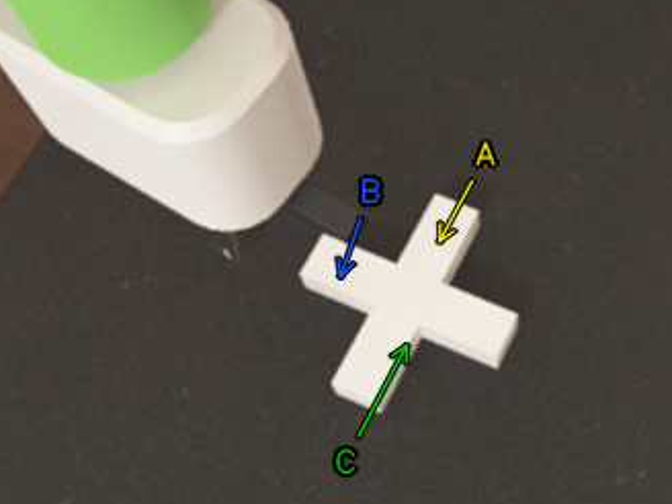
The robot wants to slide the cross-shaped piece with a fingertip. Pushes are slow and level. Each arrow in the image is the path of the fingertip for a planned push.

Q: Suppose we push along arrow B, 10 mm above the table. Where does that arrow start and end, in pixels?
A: From (360, 217) to (340, 276)

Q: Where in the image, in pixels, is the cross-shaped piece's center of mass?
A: (409, 300)

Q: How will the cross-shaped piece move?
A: It slides, and turns counterclockwise by about 20° (seen from above).
